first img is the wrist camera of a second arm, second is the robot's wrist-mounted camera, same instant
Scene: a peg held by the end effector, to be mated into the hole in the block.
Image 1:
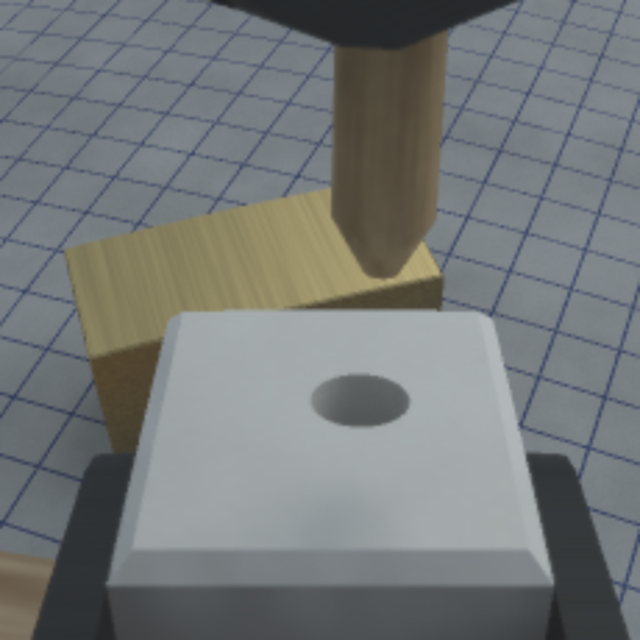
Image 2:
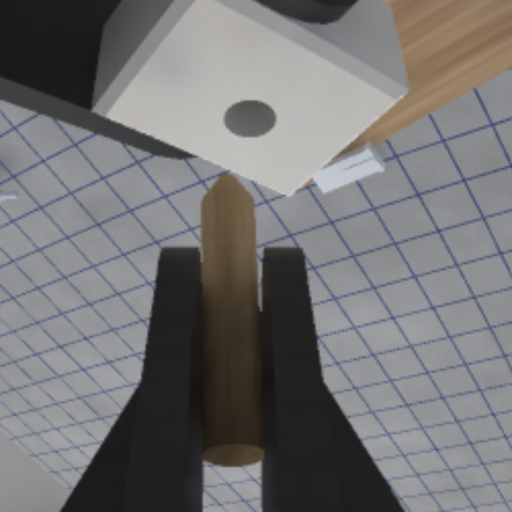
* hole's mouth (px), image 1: (360, 399)
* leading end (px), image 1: (380, 271)
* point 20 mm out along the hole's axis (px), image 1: (365, 46)
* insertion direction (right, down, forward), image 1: [0.00, 0.73, 0.68]
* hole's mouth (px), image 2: (250, 119)
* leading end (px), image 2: (227, 179)
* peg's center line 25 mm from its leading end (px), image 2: (233, 416)
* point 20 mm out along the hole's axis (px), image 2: (255, 274)
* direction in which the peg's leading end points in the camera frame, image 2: [-0.02, -0.89, 0.45]
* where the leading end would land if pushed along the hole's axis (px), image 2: (226, 115)
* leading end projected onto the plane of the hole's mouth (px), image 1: (376, 423)
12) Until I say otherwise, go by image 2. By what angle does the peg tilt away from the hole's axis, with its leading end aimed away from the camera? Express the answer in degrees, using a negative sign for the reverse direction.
-2
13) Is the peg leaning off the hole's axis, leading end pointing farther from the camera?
no
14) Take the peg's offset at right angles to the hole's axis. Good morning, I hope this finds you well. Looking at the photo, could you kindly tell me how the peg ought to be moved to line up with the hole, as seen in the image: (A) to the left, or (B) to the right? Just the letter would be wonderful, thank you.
B
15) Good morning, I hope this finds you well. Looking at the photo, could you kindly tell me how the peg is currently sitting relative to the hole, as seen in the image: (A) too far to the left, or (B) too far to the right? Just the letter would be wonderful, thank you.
A
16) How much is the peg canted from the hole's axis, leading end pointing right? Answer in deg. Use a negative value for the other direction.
-1
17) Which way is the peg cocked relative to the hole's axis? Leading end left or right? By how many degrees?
left, 1°
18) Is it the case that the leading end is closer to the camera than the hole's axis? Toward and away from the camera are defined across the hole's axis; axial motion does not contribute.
yes
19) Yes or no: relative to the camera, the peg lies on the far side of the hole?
No
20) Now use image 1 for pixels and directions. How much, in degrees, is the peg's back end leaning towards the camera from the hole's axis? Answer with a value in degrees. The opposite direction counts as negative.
-2
